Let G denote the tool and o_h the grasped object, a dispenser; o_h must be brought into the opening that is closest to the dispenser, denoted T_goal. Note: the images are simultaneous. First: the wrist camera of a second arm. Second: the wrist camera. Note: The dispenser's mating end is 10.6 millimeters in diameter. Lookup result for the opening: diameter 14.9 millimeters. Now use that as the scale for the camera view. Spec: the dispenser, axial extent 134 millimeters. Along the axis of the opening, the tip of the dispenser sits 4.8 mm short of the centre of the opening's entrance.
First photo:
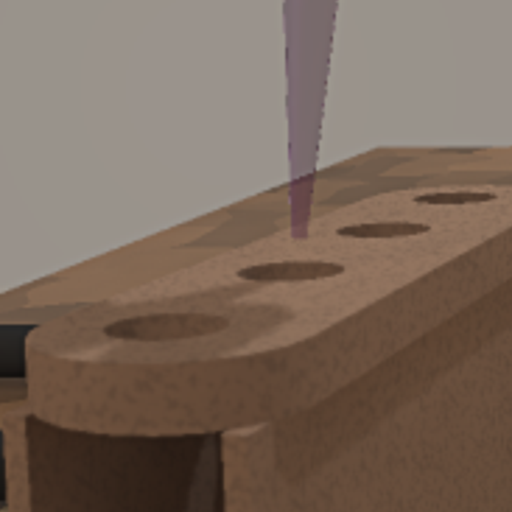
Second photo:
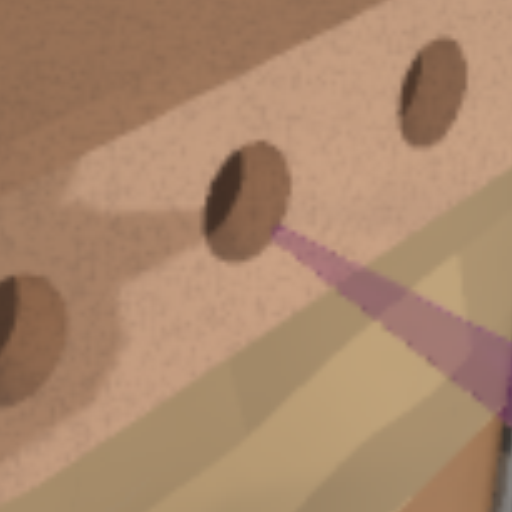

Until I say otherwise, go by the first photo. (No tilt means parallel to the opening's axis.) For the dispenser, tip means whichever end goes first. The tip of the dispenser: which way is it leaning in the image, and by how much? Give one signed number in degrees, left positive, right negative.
5°

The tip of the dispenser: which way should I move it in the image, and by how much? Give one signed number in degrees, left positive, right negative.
-5°

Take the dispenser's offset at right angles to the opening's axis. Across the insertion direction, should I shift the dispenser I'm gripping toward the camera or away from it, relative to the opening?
I should shift it away from the camera.

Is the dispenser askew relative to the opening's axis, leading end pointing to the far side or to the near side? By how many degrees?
Far side, 6 degrees

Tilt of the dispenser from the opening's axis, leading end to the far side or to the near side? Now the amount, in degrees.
Far side, 6 degrees
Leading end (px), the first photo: (299, 237)
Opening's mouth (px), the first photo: (290, 271)
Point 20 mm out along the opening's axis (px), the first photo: (283, 125)
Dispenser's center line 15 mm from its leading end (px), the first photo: (304, 128)
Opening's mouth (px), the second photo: (248, 203)
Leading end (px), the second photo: (276, 232)
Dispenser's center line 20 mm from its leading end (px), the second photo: (403, 313)
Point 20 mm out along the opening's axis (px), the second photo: (380, 260)
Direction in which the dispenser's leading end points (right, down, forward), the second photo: [-0.78, -0.52, 0.35]
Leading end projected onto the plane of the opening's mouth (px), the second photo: (246, 219)
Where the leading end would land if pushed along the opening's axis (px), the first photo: (300, 272)
